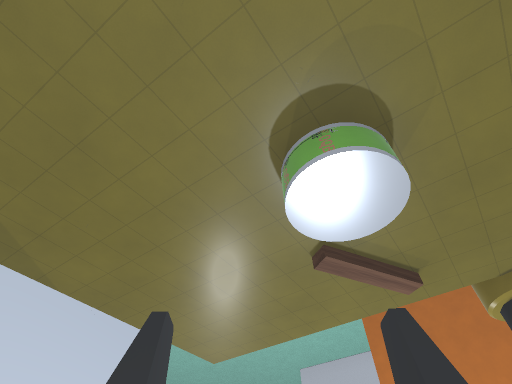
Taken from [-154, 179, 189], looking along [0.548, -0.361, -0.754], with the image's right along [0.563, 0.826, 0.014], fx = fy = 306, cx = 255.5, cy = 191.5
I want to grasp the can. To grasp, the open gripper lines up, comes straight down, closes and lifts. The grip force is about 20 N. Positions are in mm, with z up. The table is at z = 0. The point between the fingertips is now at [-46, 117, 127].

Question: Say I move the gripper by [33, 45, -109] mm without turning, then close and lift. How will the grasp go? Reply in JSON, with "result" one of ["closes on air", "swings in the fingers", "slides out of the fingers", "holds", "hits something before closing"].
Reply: {"result": "holds"}

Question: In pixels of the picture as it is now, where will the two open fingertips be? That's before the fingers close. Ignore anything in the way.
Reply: [283, 167] and [411, 166]

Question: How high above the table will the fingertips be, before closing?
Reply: 18 mm

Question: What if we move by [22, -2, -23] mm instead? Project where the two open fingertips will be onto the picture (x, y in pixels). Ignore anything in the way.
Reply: [207, 292] and [380, 290]

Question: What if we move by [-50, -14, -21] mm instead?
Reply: [66, 229] and [292, 226]

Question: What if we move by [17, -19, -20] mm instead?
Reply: [175, 304] and [347, 302]

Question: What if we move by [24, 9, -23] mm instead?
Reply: [225, 287] and [401, 285]
